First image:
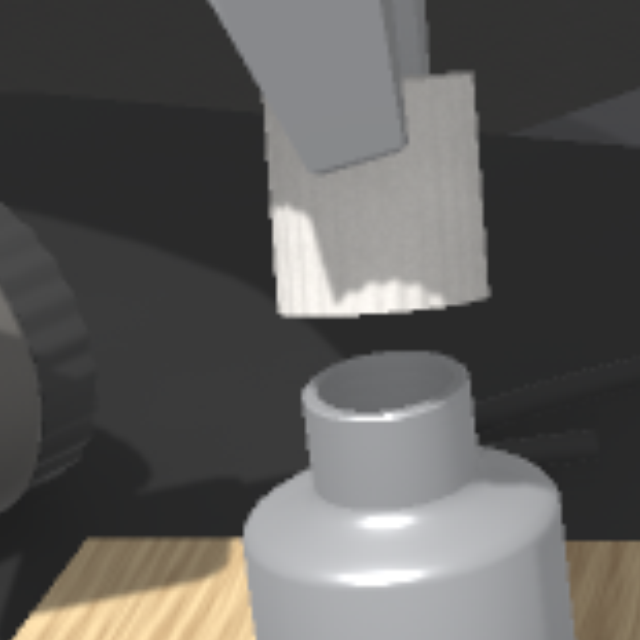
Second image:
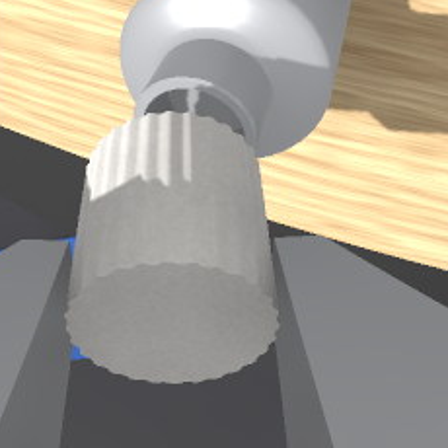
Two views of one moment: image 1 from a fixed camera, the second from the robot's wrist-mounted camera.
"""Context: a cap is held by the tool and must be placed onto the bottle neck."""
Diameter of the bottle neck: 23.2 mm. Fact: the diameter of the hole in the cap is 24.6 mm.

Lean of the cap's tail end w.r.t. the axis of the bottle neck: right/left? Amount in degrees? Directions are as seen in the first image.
2.7° right
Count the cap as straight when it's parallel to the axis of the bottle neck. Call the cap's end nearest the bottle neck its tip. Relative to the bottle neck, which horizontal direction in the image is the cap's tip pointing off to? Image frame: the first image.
Left
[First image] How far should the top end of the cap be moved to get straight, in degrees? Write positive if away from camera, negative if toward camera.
-17.3°
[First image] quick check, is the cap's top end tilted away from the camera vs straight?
yes
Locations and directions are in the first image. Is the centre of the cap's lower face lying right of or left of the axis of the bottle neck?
Right
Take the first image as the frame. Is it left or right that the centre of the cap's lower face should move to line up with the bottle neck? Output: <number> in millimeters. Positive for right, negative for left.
-1
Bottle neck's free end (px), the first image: (385, 383)
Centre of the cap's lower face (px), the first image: (383, 304)
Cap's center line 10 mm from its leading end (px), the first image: (378, 231)
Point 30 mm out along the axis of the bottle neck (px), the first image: (361, 181)
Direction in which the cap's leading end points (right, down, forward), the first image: [0.07, 1.00, 0.01]
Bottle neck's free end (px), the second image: (193, 133)
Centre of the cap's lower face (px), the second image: (173, 179)
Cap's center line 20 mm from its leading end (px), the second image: (172, 270)
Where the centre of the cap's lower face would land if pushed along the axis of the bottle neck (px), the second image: (193, 137)
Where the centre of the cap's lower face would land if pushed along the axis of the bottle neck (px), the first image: (393, 382)
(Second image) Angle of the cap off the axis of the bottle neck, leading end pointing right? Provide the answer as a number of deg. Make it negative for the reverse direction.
-16.5
